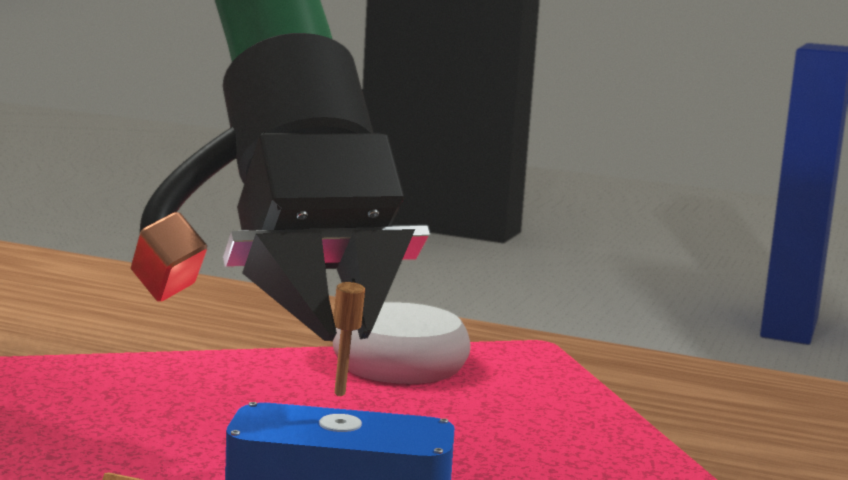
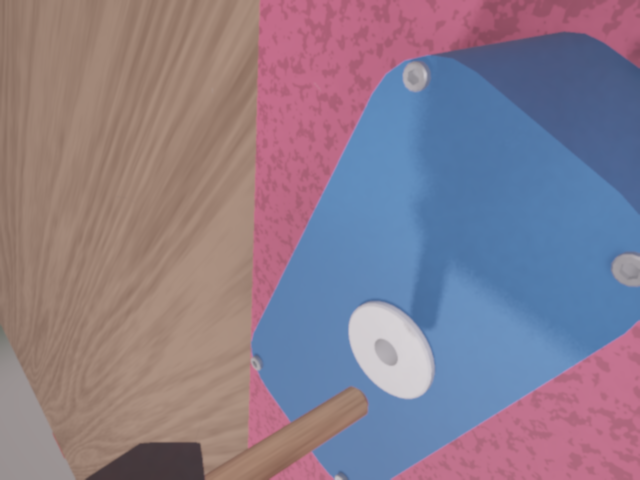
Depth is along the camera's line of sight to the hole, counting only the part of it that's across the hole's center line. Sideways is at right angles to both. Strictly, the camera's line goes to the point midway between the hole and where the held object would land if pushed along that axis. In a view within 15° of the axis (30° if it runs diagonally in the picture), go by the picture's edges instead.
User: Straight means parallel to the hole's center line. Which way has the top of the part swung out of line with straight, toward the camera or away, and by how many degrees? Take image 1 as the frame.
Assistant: Toward the camera, 6°
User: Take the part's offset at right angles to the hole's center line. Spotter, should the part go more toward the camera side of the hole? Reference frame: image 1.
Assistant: Yes
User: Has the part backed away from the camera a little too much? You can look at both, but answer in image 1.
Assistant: Yes
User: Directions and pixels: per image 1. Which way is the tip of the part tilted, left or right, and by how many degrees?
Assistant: Left, 3 degrees
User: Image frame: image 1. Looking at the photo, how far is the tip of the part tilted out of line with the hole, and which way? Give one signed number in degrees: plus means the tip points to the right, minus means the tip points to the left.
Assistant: -3°
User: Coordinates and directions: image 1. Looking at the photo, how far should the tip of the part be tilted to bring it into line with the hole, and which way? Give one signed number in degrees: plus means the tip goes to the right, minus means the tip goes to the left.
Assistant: 3°
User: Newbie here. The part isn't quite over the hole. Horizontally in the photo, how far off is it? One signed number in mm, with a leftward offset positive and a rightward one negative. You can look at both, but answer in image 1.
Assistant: +1 mm
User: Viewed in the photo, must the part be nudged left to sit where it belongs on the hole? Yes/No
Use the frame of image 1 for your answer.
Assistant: No
